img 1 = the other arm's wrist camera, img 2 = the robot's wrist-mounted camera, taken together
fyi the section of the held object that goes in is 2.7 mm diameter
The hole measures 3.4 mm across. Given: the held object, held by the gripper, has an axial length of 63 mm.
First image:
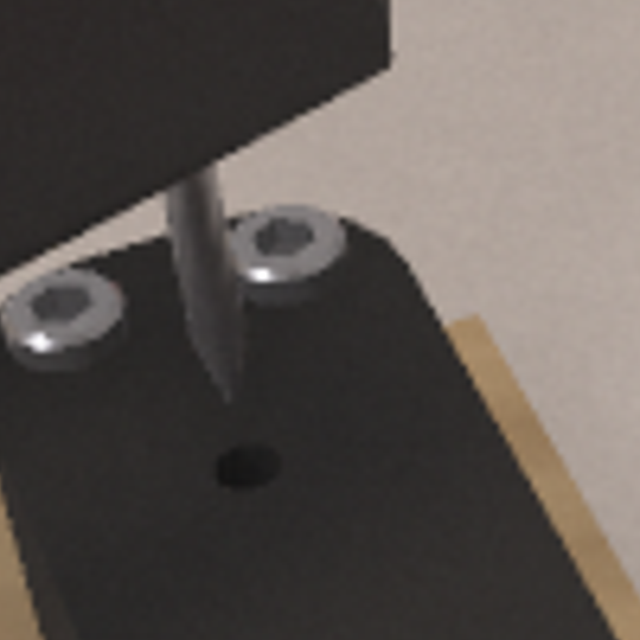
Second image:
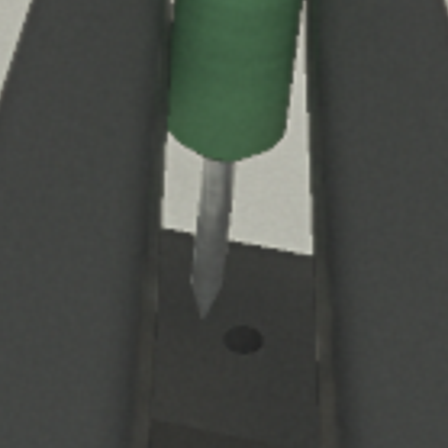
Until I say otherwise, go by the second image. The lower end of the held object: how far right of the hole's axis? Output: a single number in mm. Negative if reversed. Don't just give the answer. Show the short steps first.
Tip at (202, 317), hole at (243, 339)
Gap along the axis ≈ 1.1 mm
Pushed straight in, it lands at (202, 327)
Its miss has a component of 41.4 px left
Scale that way ≈ 11.88 px/mm
Offset = 41.4 / 11.88 = 3.5 mm
Answer: -3.5
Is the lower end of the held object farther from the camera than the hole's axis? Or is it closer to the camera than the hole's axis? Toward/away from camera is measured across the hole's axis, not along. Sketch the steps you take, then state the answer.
The second image: tip at (202, 317), hole at (243, 339)
The first image: tip at (232, 401), hole at (247, 466)
Let g be the gap along the axis, d the offset away from the second image's camera, and s the offset to the right in the second image
s ≈ -3.5 mm
In the second image it looks 1.6 mm out along the axis: 0.72 g + 0.69 d + 0.01 s = 1.6
In the first image it looks 0.0 mm across the axis (right is positive): 0.94 d + 0.35 s = 0.0
Solving: g = 1.0 mm, d = 1.3 mm
Answer: Farther
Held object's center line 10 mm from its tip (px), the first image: (200, 241)
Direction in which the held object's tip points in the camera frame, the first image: [0.03, 0.64, 0.77]
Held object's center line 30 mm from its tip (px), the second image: (235, 27)
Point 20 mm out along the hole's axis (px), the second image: (252, 152)
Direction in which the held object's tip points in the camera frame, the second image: [-0.09, 0.84, 0.53]
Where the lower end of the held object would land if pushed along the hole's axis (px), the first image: (236, 418)
